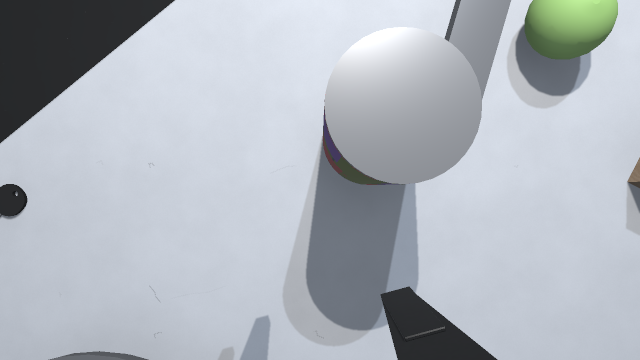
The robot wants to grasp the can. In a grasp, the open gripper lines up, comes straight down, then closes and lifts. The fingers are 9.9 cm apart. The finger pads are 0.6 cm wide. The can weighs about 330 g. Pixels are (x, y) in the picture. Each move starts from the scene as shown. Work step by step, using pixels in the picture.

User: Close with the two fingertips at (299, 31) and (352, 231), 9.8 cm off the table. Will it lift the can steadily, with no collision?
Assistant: Way in: clear.
The fingers overlap it by 2.4 cm from their tips.
They meet a corner or a slope.
That's too steep for friction to hold.
Answer: No.

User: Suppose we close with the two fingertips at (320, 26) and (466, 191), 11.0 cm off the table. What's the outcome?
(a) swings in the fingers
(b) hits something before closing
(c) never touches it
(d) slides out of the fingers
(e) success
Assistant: Way in: clear.
The fingers overlap it by 1.2 cm from their tips.
Width at the pads: 6.5 cm
Once gripped, the pads press on it head-on.
Weight: about 330 g
Center of mass: (380, 127), 0.1 cm horizontally from the middle of where it's gripped
The pads can hold that.
Answer: e
